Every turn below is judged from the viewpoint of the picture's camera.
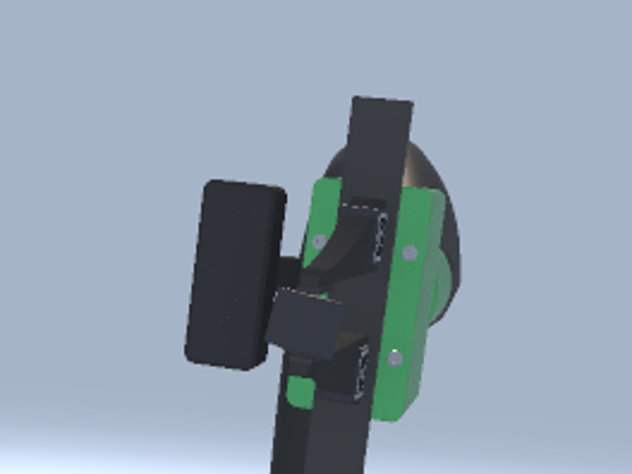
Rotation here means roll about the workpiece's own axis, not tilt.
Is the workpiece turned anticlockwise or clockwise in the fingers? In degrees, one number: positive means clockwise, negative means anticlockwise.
8
